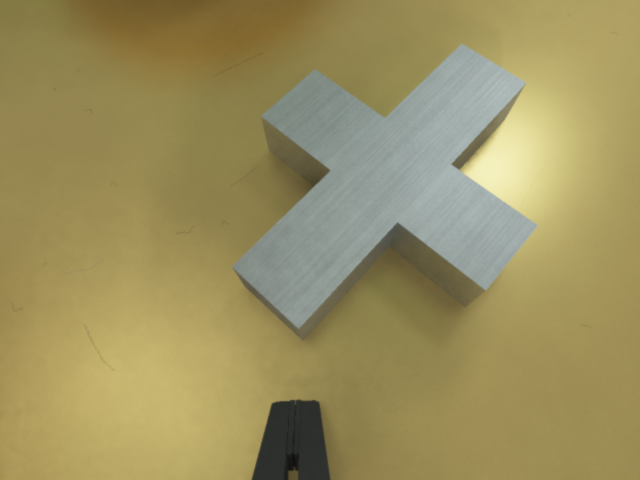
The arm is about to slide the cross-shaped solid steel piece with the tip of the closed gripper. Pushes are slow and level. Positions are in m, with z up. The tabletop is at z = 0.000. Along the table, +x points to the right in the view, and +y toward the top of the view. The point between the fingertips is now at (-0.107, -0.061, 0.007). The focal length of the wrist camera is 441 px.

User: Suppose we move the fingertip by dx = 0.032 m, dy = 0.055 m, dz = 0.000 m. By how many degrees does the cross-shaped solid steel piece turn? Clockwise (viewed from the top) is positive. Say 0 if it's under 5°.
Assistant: 0
